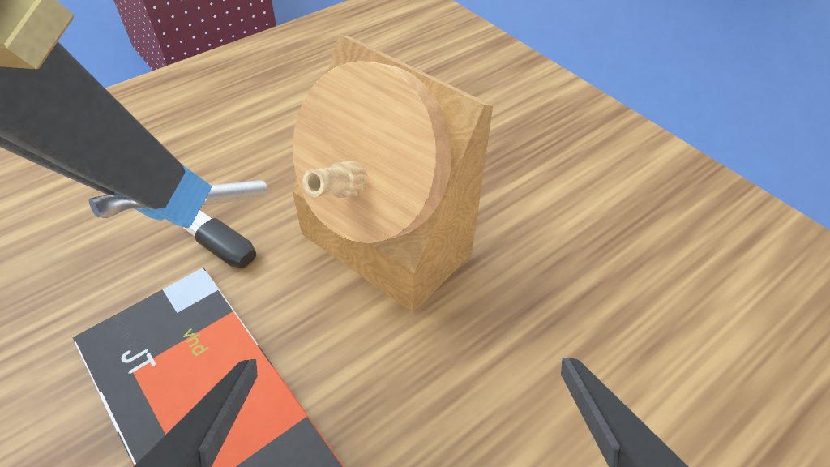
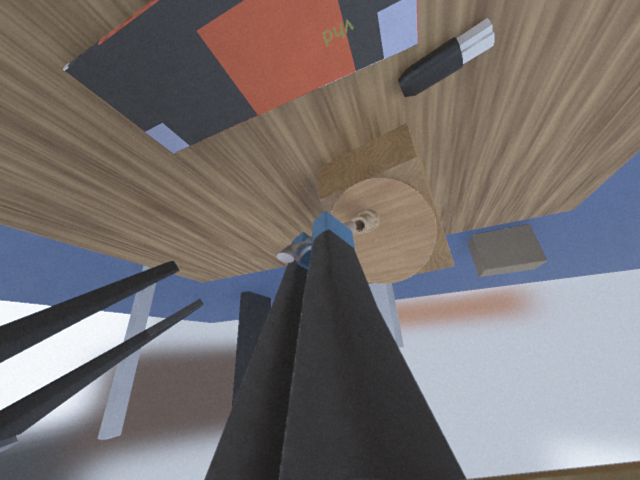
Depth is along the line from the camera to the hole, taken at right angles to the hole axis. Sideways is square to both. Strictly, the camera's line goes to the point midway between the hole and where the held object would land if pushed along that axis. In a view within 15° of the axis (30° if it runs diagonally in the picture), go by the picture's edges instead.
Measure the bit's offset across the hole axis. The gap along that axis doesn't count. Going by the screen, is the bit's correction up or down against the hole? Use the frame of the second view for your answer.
The correction is down on the screen.
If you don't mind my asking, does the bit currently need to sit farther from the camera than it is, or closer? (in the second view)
farther
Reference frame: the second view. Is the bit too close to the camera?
Yes.
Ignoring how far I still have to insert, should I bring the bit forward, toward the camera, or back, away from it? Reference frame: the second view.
I should bring it back.
